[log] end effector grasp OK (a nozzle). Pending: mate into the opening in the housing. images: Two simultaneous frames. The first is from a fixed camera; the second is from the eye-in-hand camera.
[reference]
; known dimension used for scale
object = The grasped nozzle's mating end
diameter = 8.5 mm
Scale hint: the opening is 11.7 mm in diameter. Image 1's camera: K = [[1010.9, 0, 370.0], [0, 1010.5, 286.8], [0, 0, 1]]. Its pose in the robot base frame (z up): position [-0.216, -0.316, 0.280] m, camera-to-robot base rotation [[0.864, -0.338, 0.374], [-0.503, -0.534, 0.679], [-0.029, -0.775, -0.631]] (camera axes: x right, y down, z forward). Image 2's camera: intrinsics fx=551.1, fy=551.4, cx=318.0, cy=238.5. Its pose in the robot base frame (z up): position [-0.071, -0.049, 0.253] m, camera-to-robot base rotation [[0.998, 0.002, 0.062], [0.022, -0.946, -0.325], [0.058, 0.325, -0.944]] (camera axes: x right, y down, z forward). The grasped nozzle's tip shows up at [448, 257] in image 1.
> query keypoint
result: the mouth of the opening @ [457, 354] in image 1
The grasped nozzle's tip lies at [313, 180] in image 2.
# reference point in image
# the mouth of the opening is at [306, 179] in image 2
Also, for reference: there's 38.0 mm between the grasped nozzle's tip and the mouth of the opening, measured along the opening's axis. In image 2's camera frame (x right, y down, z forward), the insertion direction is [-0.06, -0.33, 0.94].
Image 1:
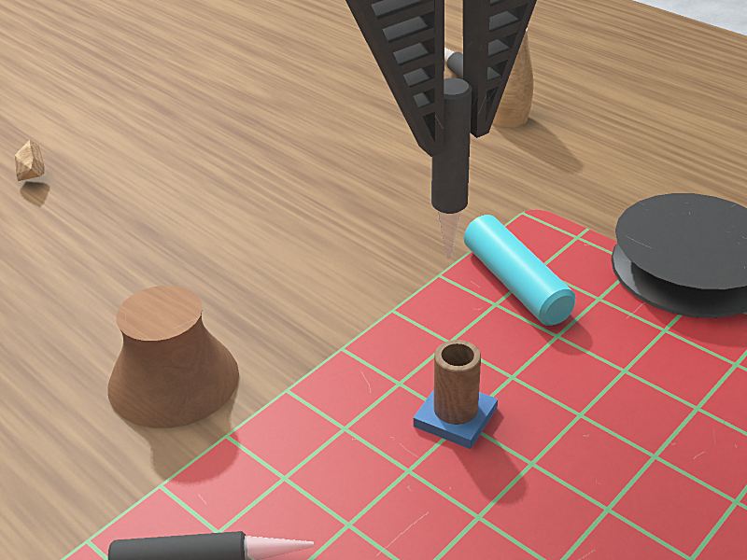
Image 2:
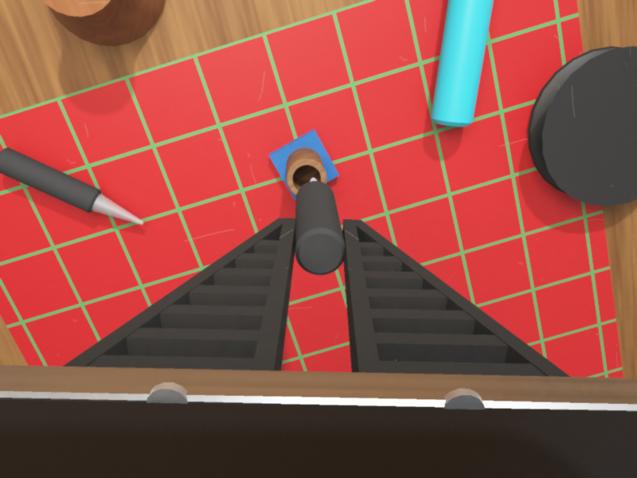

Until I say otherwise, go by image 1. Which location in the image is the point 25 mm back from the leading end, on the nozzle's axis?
[449, 198]
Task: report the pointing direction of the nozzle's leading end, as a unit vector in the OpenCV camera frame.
[0.03, 0.75, 0.66]
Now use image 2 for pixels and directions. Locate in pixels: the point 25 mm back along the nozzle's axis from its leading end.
[315, 201]
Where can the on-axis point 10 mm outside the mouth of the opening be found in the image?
[307, 184]
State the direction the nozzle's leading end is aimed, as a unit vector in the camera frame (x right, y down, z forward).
[-0.03, -0.35, 0.93]
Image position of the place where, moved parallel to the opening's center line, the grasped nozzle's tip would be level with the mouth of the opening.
[308, 159]
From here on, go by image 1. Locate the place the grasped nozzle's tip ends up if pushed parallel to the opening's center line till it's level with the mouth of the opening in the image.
[446, 340]
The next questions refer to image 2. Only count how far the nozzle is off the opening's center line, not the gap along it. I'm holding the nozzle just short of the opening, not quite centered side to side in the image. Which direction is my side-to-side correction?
Leftward.
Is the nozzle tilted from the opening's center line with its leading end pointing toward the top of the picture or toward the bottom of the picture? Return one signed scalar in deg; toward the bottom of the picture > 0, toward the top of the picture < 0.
-2
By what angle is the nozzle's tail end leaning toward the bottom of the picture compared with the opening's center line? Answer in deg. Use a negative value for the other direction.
+2
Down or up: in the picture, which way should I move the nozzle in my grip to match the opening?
down
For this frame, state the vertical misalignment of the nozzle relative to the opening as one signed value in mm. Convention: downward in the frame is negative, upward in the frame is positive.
+8.3 mm
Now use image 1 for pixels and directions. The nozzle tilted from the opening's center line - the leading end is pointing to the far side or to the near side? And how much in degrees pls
2° to the far side
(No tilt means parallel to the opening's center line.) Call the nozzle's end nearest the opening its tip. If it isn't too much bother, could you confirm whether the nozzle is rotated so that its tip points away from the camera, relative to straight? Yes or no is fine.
Yes
